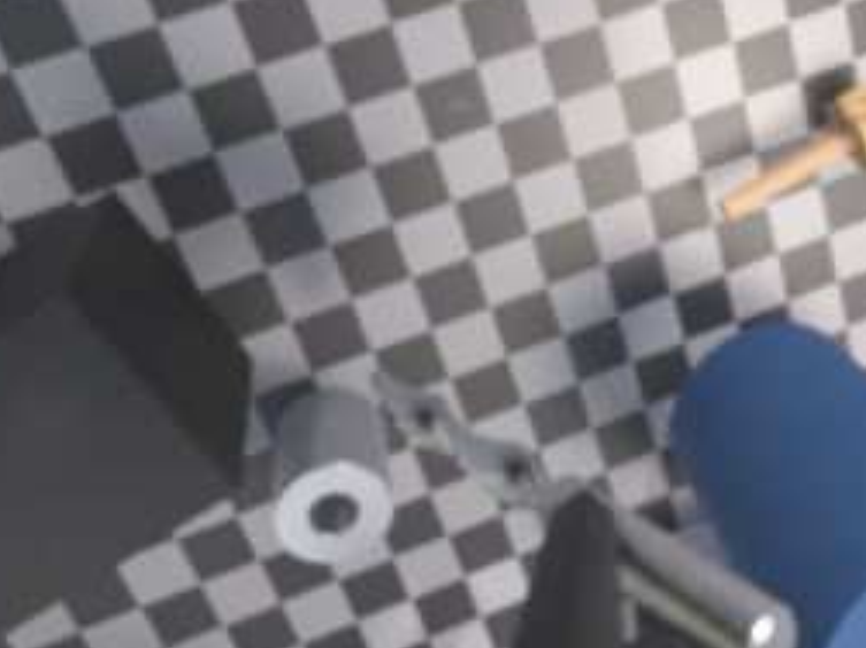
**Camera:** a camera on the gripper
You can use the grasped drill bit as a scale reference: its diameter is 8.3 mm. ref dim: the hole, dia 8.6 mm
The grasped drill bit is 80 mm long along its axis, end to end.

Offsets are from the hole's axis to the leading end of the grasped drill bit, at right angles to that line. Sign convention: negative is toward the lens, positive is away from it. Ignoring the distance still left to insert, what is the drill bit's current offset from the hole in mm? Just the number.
-24.6

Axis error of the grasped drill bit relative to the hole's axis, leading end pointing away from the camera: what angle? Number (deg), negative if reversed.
6

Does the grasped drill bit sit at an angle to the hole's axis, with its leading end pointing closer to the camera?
No

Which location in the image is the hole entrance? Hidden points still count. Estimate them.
x=333, y=515

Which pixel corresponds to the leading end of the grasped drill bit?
x=383, y=387

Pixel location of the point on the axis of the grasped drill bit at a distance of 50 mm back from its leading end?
x=585, y=521

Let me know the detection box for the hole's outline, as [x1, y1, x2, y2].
[308, 494, 358, 535]

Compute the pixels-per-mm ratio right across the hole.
6.0

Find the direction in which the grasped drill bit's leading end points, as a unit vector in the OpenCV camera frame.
[-0.66, -0.15, 0.74]

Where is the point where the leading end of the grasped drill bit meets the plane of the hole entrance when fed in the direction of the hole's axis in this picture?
x=383, y=384
